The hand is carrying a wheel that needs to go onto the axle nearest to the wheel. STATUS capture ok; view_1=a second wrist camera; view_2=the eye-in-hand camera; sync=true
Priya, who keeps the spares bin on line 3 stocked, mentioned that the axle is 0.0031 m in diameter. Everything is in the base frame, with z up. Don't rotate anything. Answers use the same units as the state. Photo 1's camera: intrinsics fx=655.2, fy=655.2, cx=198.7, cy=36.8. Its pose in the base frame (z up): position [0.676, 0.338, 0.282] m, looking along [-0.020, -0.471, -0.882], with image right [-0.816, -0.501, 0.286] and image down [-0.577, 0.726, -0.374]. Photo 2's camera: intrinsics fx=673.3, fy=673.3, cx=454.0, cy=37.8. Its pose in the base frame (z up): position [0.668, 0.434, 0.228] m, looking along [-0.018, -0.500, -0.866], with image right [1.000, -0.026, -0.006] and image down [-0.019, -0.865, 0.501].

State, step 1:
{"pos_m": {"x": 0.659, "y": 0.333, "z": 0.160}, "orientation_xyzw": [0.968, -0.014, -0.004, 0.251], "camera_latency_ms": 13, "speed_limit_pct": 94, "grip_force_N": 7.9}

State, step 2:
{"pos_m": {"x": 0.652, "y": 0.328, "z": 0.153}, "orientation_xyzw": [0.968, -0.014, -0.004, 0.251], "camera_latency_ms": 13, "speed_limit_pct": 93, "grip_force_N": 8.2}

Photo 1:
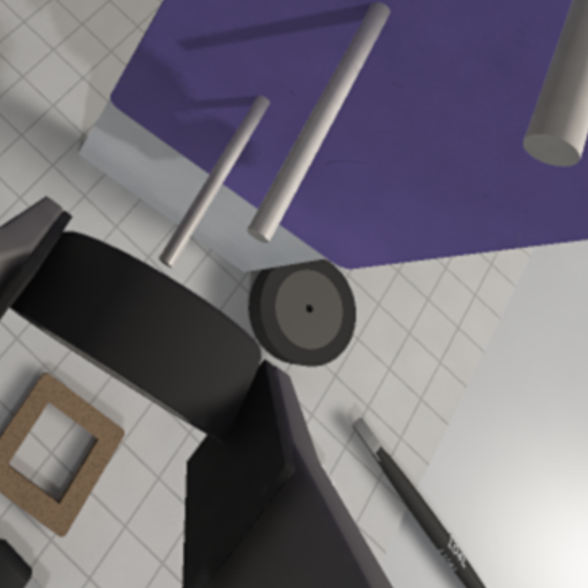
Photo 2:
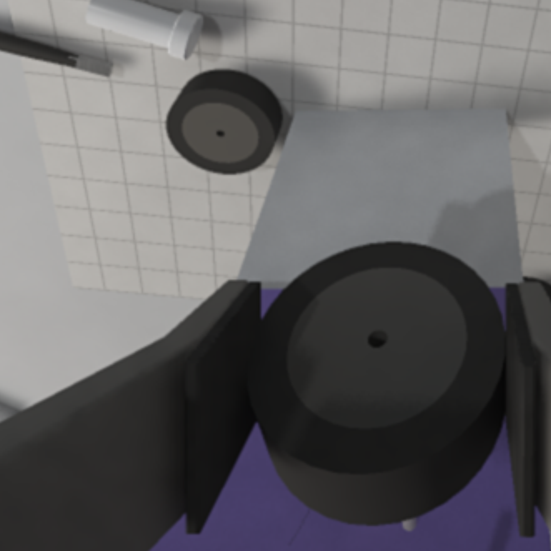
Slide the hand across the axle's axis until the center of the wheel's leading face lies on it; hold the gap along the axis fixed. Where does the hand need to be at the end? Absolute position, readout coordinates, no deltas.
{"x": 0.654, "y": 0.328, "z": 0.154}
